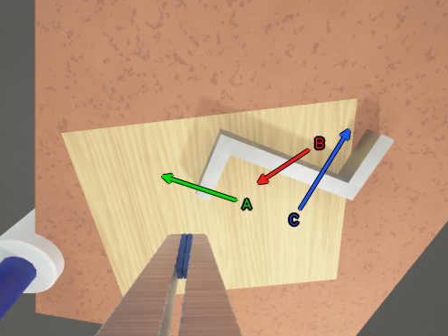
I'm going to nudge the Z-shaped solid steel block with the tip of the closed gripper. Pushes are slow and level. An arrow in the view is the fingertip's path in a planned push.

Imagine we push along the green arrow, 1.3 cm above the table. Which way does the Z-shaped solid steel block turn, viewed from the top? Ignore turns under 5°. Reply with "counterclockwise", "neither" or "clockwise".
clockwise

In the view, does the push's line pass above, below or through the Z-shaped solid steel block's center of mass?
Below it

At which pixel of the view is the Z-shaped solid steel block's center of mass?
(287, 165)

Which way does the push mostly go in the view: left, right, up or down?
left
